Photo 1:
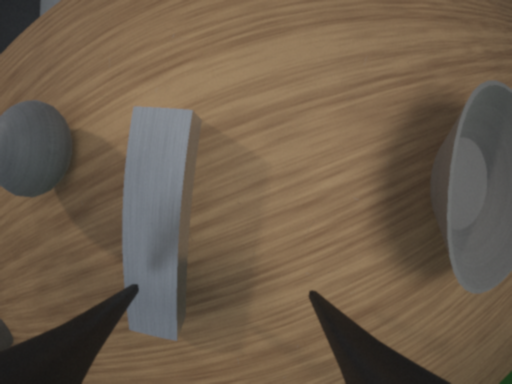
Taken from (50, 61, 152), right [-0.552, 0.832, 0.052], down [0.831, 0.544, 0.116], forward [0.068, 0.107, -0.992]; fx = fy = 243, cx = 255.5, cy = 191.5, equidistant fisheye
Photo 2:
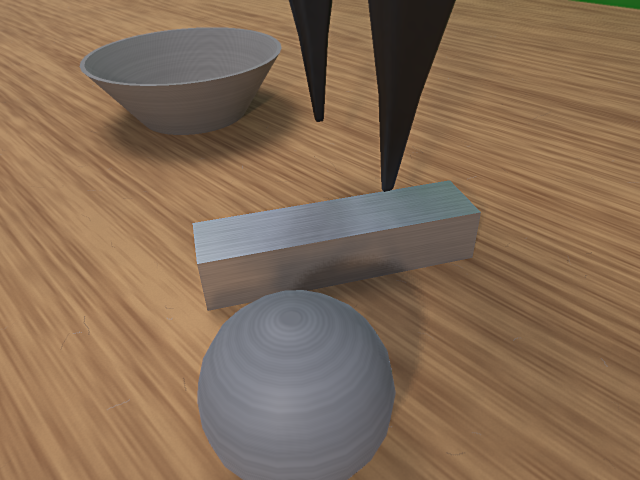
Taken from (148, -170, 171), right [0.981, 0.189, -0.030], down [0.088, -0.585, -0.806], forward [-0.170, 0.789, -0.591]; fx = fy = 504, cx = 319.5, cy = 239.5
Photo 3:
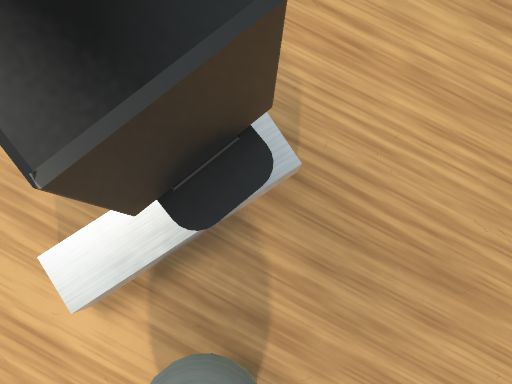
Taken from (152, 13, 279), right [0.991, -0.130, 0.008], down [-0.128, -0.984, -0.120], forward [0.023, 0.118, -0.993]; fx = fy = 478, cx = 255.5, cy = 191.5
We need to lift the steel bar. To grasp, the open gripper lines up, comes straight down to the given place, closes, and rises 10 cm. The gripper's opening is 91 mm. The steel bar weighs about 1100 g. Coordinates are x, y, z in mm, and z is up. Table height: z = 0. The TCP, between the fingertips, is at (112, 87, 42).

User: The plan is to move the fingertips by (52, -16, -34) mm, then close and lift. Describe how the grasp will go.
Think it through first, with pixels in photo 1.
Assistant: Open fingertips: (114, 301) and (233, 313)
Their height above the table: 9 mm
Way in: clear.
The fingers overlap it by 20 mm from their tips.
Width at the pads: 34 mm
Once gripped, the pads press on it head-on.
Weight: about 1100 g
Center of mass: (157, 231), 61 mm horizontally from the middle of where it's gripped
That's more twist than the pads can resist.
Answer: It swings in the fingers, since they grip too far from its center of mass.

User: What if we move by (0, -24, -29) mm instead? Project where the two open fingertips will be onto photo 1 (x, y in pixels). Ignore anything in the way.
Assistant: (125, 246) and (266, 253)

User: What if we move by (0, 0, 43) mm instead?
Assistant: (101, 335) and (335, 347)

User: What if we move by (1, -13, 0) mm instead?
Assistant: (117, 275) and (287, 285)

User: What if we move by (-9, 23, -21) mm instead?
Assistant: (189, 282) and (336, 281)
